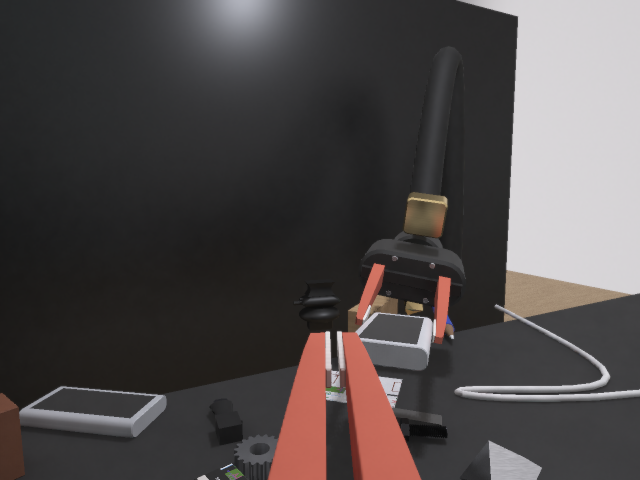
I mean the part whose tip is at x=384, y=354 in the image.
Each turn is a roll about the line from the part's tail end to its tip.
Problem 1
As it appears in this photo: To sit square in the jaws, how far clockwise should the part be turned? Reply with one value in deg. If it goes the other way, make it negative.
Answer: 7
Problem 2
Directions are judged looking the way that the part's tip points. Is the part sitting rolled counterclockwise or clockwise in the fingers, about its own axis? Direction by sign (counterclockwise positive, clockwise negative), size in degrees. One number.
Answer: -7
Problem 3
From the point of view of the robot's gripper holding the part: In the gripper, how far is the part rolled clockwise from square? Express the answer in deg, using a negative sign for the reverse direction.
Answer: 7
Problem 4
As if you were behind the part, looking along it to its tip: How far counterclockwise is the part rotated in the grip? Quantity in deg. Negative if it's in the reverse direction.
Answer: -7
